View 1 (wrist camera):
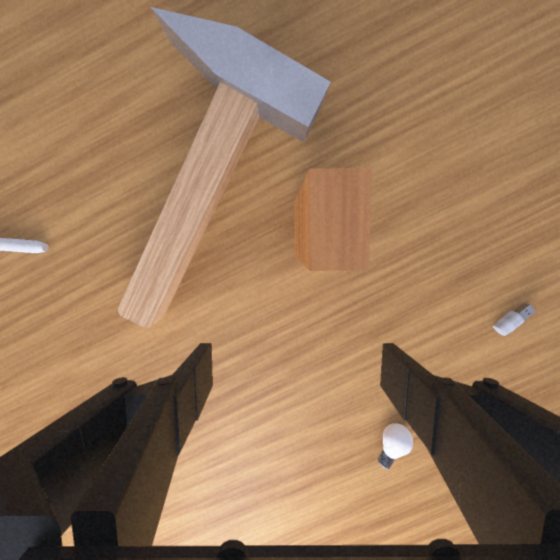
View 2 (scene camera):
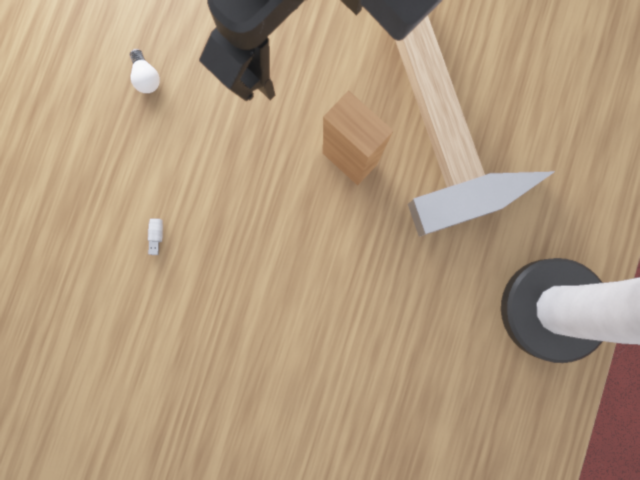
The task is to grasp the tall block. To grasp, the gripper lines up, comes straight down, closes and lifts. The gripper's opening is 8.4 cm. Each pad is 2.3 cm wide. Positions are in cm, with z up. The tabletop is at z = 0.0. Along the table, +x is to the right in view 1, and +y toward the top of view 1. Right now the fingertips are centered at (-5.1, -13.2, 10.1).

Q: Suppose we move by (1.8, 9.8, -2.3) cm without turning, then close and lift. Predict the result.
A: It's held firmly, and lifts cleanly.

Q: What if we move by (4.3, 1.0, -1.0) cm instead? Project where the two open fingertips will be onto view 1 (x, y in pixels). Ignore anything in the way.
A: (297, 338) and (456, 338)

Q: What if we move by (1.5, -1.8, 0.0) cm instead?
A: (242, 397) and (407, 397)
